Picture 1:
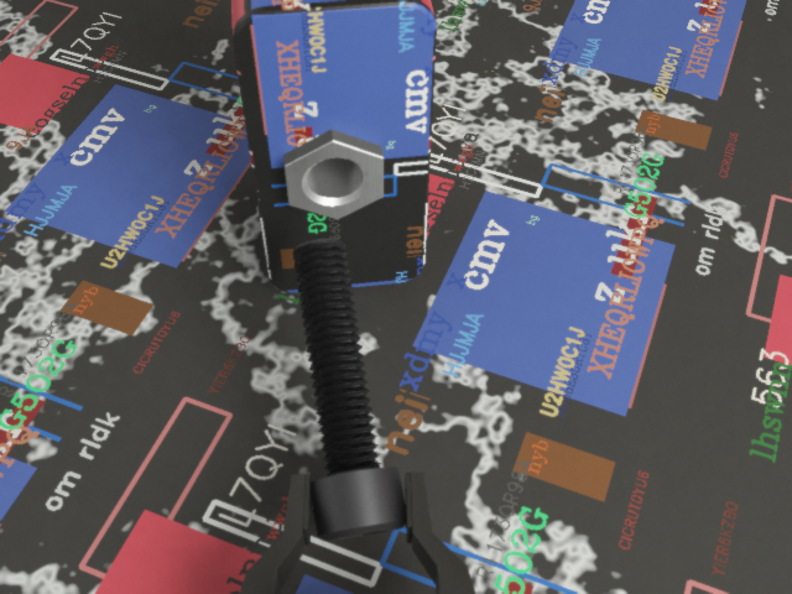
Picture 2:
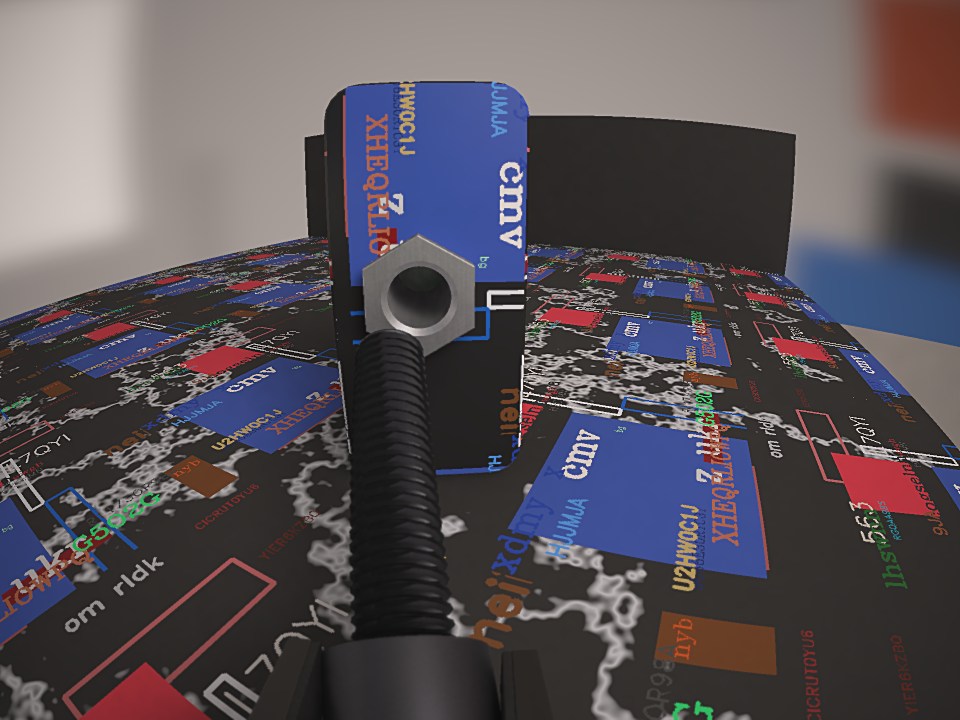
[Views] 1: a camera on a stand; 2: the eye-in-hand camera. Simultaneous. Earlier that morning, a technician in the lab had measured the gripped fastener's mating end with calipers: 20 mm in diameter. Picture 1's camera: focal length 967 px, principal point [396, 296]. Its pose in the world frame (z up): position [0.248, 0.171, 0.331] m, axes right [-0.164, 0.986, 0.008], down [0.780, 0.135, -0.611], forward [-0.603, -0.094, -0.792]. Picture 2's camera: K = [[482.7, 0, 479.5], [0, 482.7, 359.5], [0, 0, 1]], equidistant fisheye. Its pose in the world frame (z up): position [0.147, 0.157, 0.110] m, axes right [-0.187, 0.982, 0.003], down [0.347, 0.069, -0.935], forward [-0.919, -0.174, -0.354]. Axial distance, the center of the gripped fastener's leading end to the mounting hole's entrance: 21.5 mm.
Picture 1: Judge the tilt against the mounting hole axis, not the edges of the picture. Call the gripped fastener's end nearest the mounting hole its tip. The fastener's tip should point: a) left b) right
b

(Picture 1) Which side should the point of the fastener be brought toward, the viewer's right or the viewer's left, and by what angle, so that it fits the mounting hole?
The viewer's right, 2°

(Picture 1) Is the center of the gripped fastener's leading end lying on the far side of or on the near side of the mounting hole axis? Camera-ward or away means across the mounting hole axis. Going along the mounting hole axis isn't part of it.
far side

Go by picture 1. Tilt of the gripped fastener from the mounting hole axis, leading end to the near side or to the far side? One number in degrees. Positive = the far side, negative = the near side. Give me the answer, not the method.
-22

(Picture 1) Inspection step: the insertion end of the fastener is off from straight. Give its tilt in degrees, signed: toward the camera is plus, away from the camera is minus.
22°
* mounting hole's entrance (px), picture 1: [335, 182]
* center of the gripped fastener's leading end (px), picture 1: [318, 247]
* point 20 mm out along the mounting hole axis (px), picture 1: [340, 222]
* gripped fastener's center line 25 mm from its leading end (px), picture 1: [328, 312]
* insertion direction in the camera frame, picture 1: [-0.13, -0.79, 0.60]
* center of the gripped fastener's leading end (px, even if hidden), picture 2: [389, 353]
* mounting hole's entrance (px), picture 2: [419, 299]
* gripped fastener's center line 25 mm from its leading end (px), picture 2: [391, 420]
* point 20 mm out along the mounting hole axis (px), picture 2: [418, 315]
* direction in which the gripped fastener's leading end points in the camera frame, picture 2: [-0.15, -0.67, 0.73]
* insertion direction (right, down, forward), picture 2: [-0.10, -0.35, 0.93]
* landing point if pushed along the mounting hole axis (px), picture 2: [394, 331]
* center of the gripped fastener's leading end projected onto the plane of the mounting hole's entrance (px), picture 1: [314, 204]

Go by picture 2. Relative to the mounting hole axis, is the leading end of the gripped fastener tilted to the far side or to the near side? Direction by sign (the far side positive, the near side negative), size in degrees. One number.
-21

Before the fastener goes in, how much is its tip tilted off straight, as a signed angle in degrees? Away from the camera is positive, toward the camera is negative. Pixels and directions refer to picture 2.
-21°

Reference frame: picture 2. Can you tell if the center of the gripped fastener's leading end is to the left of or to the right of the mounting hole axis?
left

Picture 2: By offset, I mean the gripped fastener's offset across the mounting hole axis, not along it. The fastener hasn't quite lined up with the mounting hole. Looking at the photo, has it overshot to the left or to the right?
It has overshot to the left.
